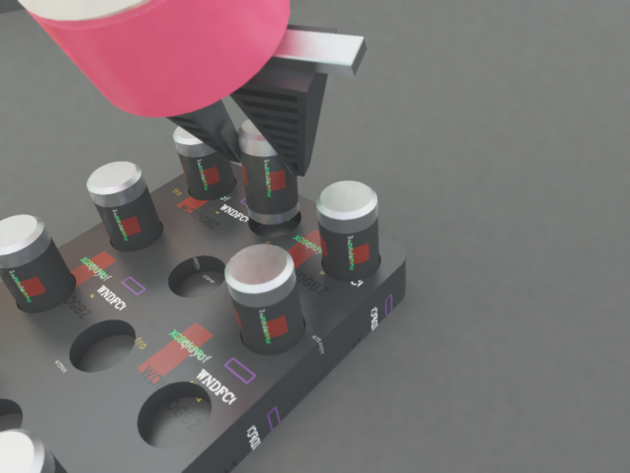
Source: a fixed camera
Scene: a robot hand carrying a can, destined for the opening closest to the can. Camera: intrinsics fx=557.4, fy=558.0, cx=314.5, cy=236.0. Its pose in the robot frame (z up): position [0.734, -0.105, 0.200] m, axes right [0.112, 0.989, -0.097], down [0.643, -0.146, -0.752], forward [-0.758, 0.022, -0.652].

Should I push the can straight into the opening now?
Not yet. Tilt the can's back end 4.5° to the left and 5.2° nearer to the camera, pivoting on its leading end. Then push it straight in.
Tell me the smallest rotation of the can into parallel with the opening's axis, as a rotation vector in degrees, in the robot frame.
[4, 5, 0]
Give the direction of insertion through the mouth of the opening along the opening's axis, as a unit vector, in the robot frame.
[0.00, 0.00, -1.00]
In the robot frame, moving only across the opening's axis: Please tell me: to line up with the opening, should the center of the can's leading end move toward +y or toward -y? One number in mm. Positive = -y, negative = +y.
0.1
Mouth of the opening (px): (274, 219)
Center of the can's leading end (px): (273, 212)
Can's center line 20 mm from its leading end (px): (270, 177)
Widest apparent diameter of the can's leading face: 43 px
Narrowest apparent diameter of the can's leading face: 23 px
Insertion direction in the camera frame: [0.10, 0.75, 0.65]
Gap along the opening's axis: 4.7 mm
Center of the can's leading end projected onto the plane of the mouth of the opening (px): (275, 220)
